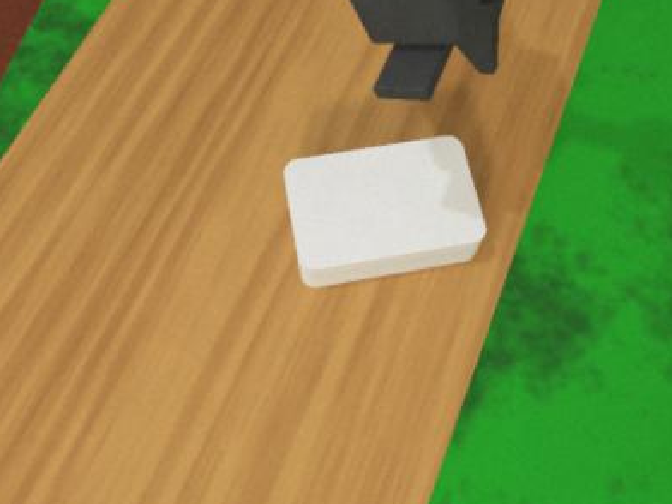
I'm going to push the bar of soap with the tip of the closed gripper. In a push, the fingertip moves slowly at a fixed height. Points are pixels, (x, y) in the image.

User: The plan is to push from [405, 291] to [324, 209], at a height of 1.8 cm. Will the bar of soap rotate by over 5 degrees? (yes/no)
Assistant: yes
